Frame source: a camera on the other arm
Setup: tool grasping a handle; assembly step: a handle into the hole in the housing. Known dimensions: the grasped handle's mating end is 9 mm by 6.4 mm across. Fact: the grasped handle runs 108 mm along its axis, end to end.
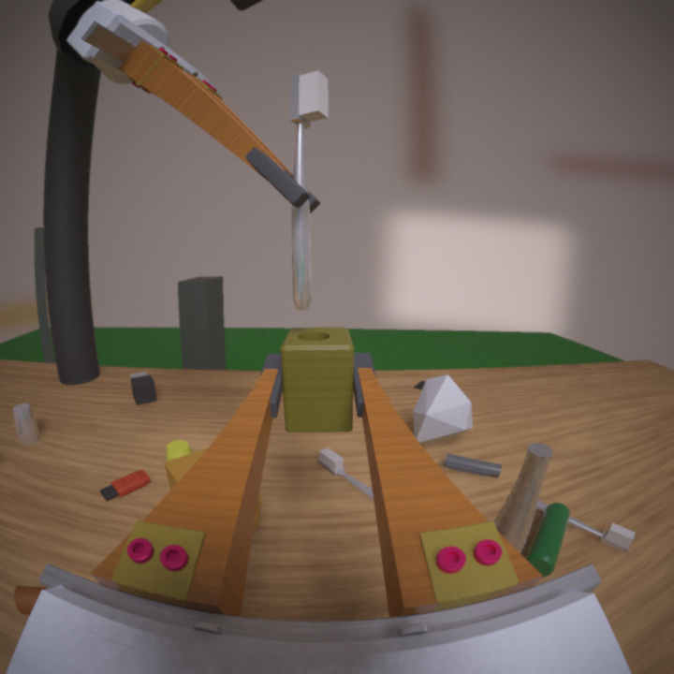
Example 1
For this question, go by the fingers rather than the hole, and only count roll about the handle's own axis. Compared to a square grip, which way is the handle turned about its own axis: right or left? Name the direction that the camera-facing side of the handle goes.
left
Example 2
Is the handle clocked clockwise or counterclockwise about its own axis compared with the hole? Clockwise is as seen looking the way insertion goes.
clockwise
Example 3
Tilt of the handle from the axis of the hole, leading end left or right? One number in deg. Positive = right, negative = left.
0
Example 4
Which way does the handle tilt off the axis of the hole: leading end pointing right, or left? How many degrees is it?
0 degrees
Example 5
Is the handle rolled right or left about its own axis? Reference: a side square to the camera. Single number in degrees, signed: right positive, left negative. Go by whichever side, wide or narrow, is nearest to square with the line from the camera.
-31
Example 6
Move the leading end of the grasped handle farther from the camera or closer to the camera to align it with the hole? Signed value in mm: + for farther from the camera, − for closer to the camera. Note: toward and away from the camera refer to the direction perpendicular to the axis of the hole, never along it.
-1.8
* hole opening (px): (313, 336)
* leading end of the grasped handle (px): (302, 309)
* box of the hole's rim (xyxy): [298, 332, 329, 340]
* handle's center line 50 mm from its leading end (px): (300, 192)
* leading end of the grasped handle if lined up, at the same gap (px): (313, 309)
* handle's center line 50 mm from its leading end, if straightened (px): (301, 192)
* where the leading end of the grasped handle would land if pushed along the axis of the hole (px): (303, 335)
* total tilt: 1 degree
